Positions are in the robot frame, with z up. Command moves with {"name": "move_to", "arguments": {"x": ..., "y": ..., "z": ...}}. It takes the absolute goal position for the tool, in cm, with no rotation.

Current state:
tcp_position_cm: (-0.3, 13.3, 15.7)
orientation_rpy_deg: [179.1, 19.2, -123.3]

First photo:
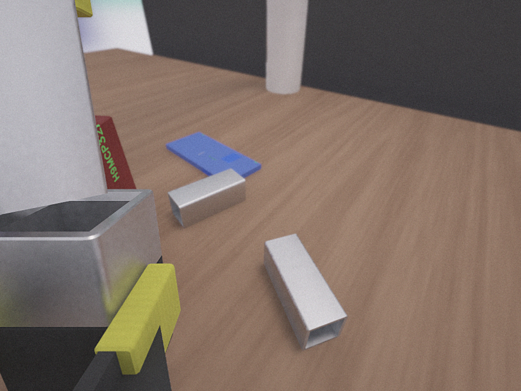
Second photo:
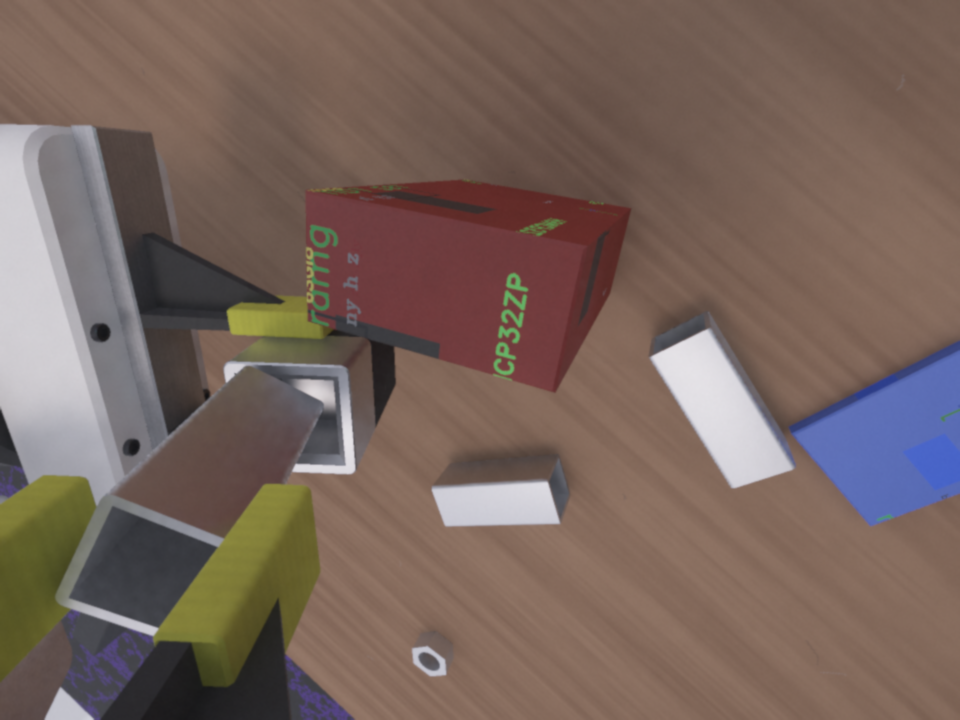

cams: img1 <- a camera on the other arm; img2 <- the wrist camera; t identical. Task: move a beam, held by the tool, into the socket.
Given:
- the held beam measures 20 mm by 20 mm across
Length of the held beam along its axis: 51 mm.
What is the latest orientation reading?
[179.1, 19.2, -123.3]
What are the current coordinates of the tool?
(-0.3, 13.3, 15.7)
